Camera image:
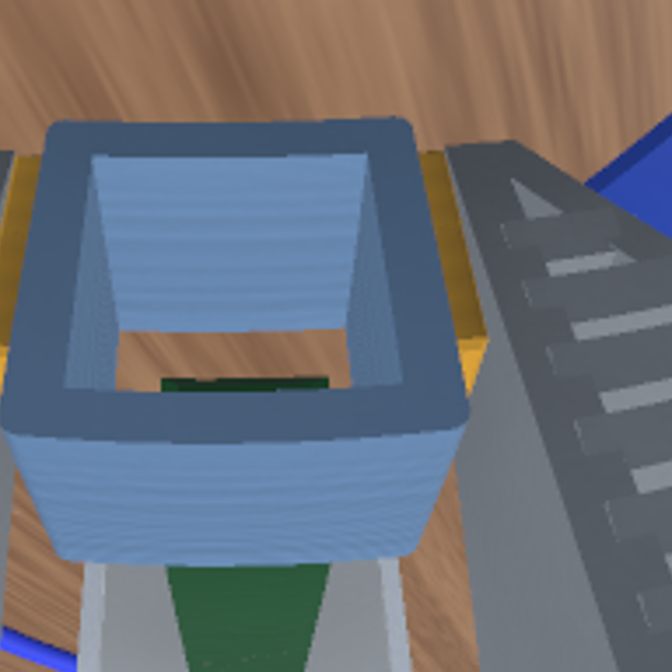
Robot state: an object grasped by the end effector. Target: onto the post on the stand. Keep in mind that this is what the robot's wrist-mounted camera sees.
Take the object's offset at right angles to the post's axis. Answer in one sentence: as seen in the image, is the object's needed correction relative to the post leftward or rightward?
Its needed correction is rightward.
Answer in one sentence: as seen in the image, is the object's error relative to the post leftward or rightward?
Its error is leftward.
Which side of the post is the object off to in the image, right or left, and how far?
Left, 1 mm
